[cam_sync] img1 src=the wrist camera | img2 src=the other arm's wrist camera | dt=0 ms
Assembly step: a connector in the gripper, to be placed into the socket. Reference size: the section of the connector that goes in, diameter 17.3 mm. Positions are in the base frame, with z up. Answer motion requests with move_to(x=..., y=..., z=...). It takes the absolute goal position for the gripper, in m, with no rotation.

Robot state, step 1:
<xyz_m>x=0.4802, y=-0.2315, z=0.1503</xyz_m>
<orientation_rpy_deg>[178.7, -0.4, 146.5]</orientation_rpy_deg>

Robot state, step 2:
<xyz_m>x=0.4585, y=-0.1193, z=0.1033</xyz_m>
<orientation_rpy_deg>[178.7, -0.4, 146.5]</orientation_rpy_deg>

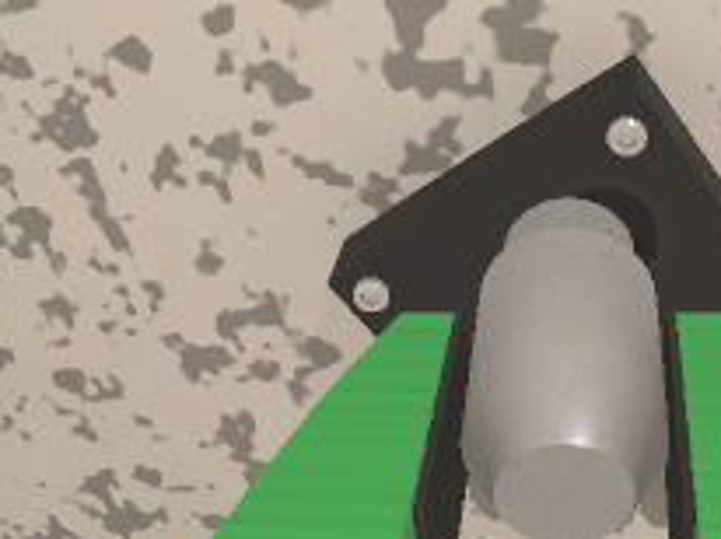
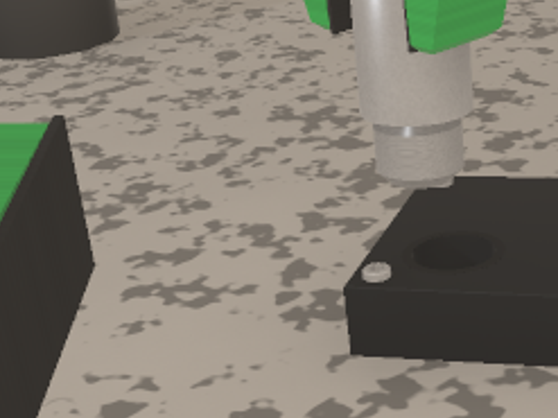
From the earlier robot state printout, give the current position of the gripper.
x=0.4585, y=-0.1193, z=0.1033
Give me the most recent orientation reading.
[178.7, -0.4, 146.5]
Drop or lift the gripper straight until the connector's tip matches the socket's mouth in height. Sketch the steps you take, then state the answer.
Now at x=0.4585, y=-0.1193, z=0.1033
Move by x=0.0000, y=0.0000, z=-0.0210
x: 0.4585 + 0.0000 = 0.4585
y: -0.1193 + 0.0000 = -0.1193
z: 0.1033 - 0.0210 = 0.0823
Answer: move_to(x=0.4585, y=-0.1193, z=0.0823)
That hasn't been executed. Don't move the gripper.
move_to(x=0.4585, y=-0.1193, z=0.1033)
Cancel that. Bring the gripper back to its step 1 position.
move_to(x=0.4802, y=-0.2315, z=0.1503)
